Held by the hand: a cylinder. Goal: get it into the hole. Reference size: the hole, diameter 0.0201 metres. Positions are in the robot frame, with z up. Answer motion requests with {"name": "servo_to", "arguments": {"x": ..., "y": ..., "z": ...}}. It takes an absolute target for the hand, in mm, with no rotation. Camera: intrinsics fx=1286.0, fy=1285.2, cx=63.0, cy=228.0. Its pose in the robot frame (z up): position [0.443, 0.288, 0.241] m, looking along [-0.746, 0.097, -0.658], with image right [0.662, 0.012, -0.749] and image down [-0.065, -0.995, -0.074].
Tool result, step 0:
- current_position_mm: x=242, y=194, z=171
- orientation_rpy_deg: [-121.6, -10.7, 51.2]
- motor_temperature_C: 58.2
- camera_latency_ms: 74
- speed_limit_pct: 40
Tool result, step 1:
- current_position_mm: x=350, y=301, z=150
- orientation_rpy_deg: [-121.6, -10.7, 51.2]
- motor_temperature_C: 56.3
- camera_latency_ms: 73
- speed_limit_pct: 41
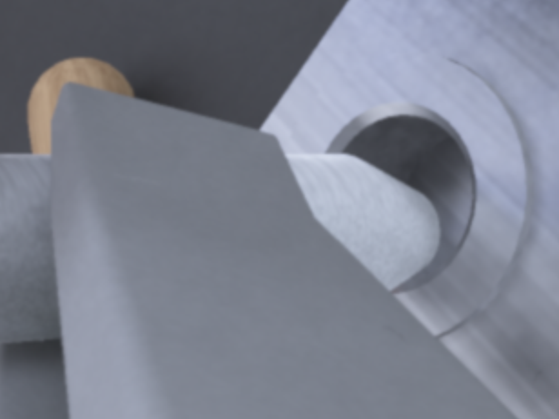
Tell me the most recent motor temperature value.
56.3 C

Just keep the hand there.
{"name": "servo_to", "arguments": {"x": 350, "y": 301, "z": 150}}

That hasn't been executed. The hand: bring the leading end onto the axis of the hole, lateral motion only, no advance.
{"name": "servo_to", "arguments": {"x": 347, "y": 305, "z": 150}}
